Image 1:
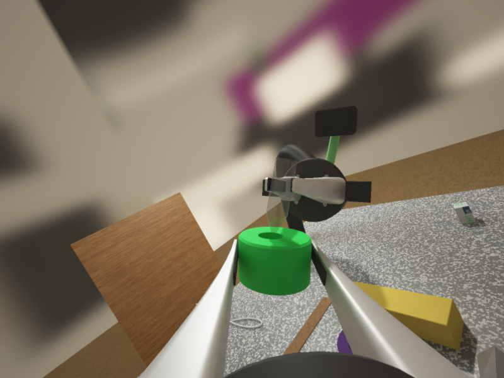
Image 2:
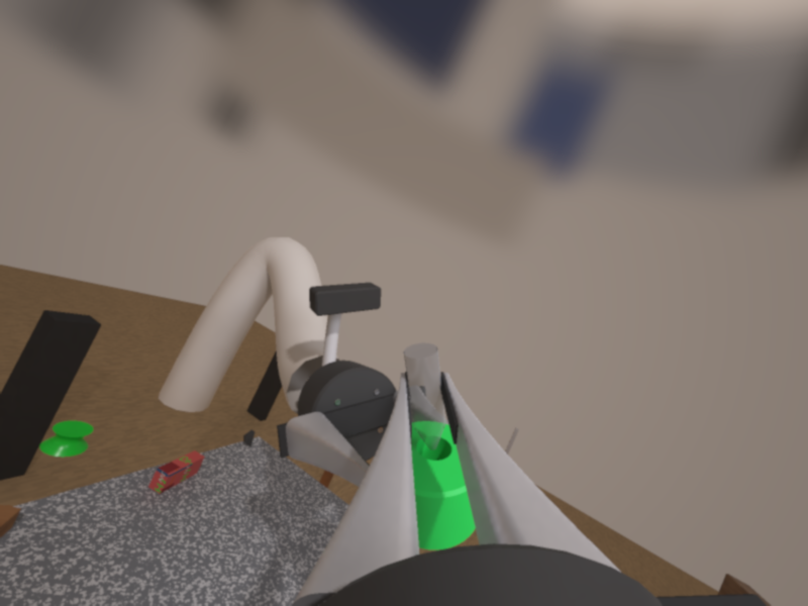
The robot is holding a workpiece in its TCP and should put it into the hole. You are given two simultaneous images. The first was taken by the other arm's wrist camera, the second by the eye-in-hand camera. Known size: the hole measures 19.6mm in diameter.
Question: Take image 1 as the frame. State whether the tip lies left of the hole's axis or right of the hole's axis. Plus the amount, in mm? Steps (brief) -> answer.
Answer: Tip at (273, 232), hole at (270, 235)
Gap along the axis ≈ 2.4 mm
Pushed straight in, it lands at (273, 235)
Its miss has a component of 2.9 px right
Scale that way ≈ 1.28 px/mm
Offset = 2.9 / 1.28 = 2.3 mm
So: 2.3 mm right
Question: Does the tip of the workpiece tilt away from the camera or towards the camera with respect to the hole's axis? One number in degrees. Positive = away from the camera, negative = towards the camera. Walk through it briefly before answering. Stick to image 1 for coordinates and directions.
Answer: If it were straight, the workpiece would be seen about 75° from end-on
It's seen about 74° from end-on
Its tail end leans 75 - 74 = 1° towards the camera, so its tip points away from the camera
So: 1
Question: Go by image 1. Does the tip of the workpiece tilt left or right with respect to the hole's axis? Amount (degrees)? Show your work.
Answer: Tip at (273, 232)
50 mm back along its center line: (284, 169)
If it were straight, that would be at (275, 168)
The difference has a component of 9.7 px right
At about 1.31 px/mm, that's 9.7 / 1.31 = 7.4 mm
Its tail end leans asin(7.4 / 50) = 9° that way, so its tip points left
So: 9 degrees left
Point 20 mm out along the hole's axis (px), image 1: (271, 210)
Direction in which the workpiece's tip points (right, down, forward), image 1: [-0.16, 0.98, 0.09]
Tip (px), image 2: (432, 447)
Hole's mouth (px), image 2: (434, 447)
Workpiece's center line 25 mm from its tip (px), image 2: (427, 407)
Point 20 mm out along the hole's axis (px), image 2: (435, 415)
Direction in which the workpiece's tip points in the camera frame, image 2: [0.13, 0.95, 0.29]
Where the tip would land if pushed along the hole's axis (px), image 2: (432, 450)
